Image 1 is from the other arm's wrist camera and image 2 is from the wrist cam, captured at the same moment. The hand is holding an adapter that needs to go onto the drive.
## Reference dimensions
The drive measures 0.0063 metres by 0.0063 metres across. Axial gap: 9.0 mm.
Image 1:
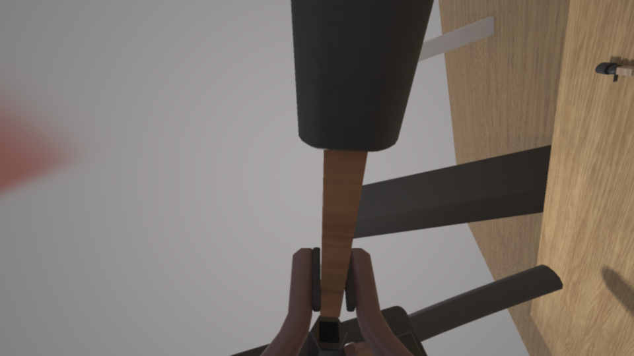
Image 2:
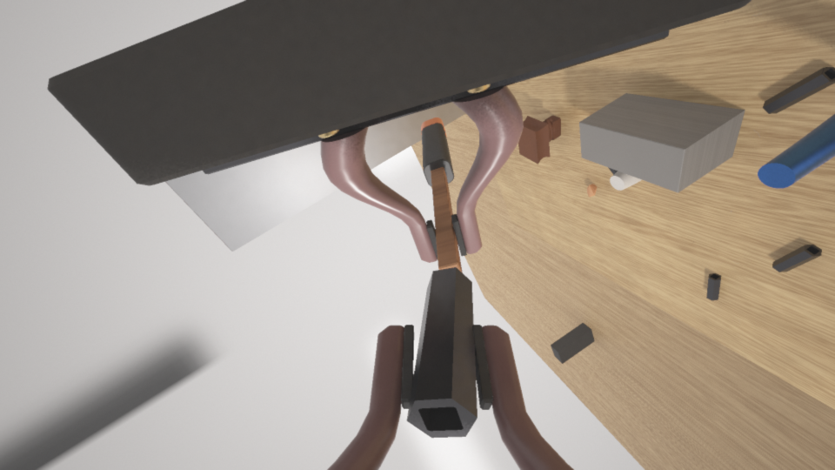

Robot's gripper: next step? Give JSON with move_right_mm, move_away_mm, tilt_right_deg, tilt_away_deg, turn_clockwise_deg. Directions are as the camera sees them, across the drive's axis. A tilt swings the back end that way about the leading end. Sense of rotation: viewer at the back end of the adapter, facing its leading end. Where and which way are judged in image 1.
{"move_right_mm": -0.4, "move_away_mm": 4.6, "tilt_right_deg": 3, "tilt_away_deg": 11, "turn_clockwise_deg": -4}
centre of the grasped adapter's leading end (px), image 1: [328, 331]
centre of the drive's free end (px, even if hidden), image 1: [330, 306]
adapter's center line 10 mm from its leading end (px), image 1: [325, 346]
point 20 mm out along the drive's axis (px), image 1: [328, 327]
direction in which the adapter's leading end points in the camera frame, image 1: [0.08, -0.86, -0.51]
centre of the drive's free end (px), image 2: [450, 272]
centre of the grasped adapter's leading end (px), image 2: [449, 284]
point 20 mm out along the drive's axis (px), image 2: [457, 327]
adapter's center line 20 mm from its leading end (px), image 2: [445, 339]
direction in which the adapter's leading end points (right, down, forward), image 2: [0.12, -0.49, 0.86]
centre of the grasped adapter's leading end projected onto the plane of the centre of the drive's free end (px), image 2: [446, 262]
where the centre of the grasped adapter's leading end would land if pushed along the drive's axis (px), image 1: [329, 322]
